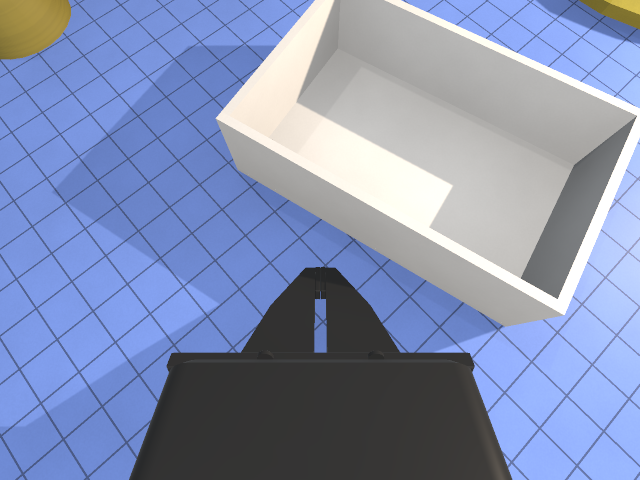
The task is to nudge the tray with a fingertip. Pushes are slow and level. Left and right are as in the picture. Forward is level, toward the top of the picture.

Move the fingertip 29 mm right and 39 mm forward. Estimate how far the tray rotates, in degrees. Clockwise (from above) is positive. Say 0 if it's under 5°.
0
